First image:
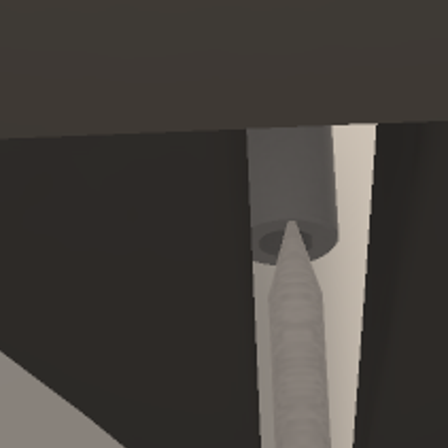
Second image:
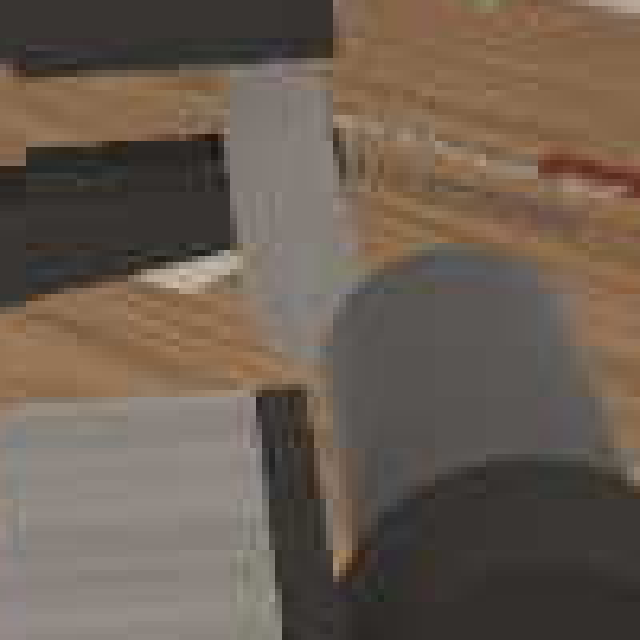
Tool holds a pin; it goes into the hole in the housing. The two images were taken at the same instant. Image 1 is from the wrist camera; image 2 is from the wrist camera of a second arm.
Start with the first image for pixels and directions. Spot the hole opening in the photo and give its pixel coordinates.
(286,243)

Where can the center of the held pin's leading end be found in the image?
(291,222)

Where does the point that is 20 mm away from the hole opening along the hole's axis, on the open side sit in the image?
(295,411)

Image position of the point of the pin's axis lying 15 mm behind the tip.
(298,351)

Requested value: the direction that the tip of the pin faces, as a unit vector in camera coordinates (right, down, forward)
[-0.05, -0.95, 0.30]

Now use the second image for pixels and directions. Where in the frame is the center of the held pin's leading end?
(318,375)

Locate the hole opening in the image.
(450,361)

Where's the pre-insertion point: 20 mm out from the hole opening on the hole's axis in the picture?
(403,185)

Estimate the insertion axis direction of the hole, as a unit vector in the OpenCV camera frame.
[0.00, 0.27, -0.96]

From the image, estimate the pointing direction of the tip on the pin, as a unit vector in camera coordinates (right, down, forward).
[0.01, 0.27, -0.96]

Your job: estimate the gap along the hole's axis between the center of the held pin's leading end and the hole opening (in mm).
0.6

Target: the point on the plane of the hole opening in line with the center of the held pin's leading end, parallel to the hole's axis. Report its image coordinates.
(319,382)

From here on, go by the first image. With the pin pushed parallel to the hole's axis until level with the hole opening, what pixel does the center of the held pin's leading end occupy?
(291,217)
